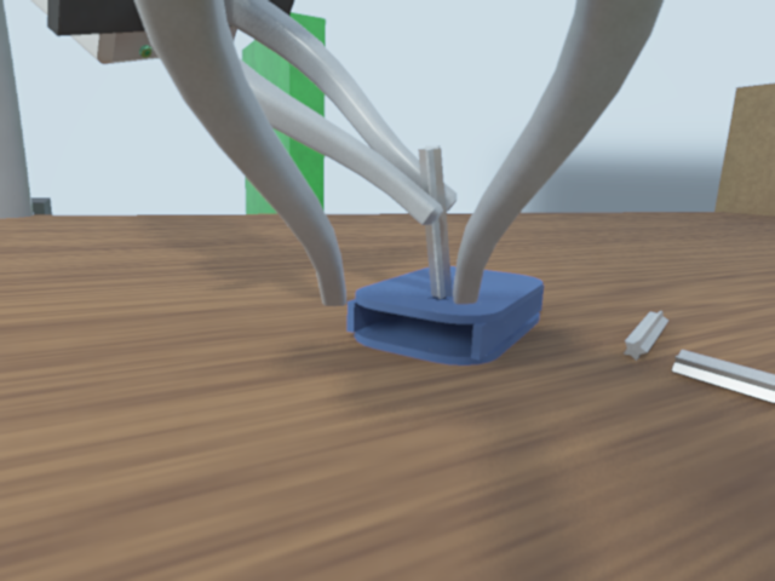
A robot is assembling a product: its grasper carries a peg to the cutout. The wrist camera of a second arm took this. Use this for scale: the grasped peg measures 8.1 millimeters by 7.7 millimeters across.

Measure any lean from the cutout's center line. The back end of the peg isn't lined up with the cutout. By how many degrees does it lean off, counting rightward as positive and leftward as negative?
-7°
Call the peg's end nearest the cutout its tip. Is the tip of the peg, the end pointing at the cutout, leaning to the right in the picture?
Yes
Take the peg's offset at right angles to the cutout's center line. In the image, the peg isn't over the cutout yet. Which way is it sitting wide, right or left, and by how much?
Right, 1.3 mm
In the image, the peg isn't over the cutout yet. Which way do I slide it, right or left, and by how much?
Left, 1.3 mm
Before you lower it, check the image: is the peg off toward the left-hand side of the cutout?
No
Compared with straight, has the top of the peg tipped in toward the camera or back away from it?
It has tipped 14 degrees in toward the camera.
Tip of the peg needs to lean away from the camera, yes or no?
No
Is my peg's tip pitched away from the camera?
Yes.
